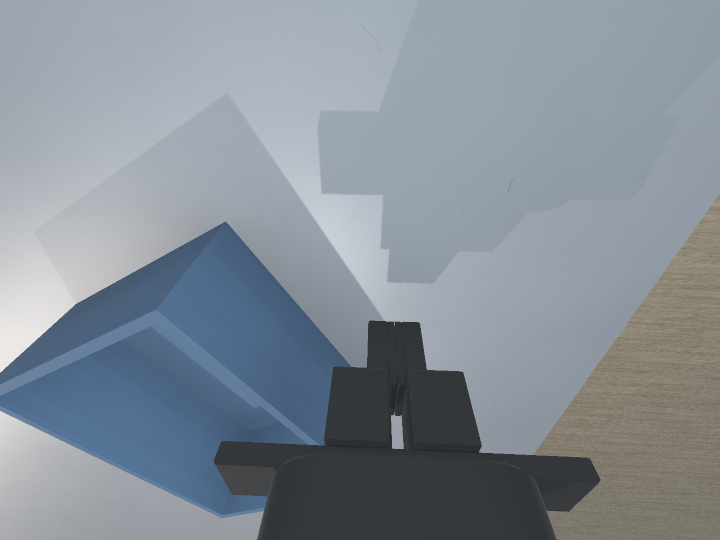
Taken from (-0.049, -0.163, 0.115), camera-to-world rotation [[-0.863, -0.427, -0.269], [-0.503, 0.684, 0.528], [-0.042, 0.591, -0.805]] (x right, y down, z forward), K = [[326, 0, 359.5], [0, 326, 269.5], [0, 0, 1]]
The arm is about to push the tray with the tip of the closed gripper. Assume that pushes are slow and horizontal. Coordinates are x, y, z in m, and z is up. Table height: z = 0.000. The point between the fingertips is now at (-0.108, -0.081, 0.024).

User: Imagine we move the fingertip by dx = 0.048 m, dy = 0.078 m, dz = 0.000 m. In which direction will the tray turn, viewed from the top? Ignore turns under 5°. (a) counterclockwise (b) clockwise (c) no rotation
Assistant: c
